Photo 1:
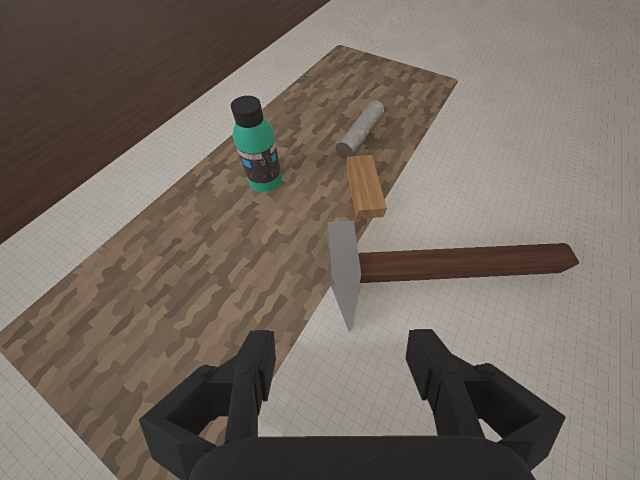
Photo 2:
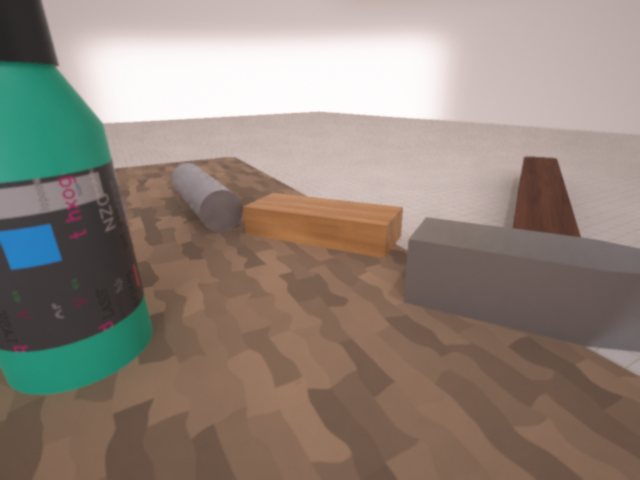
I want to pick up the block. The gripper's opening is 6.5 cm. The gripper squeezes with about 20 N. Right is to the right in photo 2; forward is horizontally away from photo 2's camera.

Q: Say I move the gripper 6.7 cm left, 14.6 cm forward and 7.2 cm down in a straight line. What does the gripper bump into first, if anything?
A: Nothing
